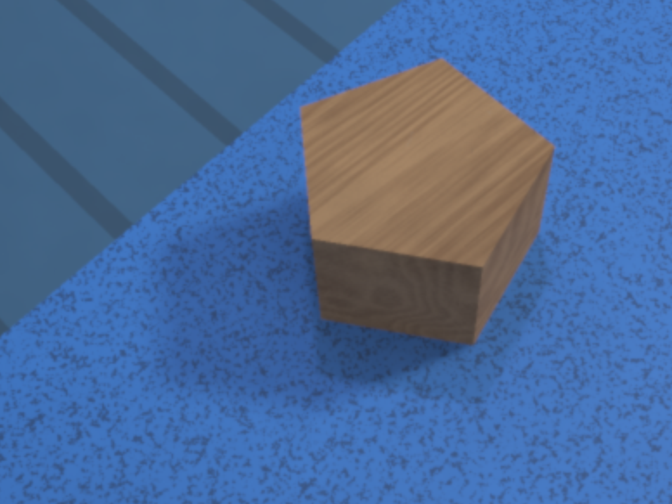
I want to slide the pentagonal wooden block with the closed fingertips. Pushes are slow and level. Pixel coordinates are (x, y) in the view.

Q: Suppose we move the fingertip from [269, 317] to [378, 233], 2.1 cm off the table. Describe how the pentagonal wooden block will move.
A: It slides along with almost no turn.
